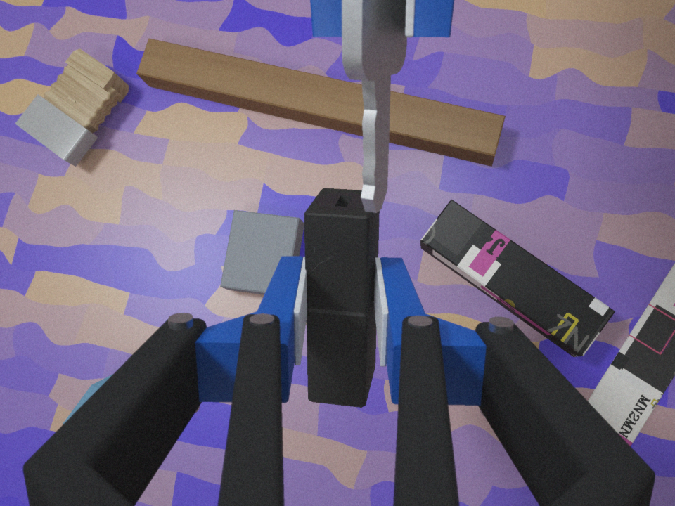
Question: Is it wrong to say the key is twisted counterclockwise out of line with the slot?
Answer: Yes
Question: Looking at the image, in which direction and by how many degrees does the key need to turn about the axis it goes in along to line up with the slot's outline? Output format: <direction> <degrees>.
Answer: counterclockwise 15.4
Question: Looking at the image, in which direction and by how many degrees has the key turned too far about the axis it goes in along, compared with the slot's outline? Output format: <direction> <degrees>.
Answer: clockwise 15.4
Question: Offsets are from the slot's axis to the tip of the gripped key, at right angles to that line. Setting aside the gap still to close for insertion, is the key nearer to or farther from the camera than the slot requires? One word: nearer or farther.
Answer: nearer
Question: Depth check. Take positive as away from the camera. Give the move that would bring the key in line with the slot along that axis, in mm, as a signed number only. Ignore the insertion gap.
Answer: +38.5
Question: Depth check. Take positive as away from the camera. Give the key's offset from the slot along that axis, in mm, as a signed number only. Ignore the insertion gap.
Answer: -38.5
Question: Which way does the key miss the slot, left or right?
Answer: right
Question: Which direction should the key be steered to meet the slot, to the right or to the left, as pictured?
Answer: It should be steered to the left.
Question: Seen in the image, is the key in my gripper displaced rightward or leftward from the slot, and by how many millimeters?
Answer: Rightward, 6.0 mm
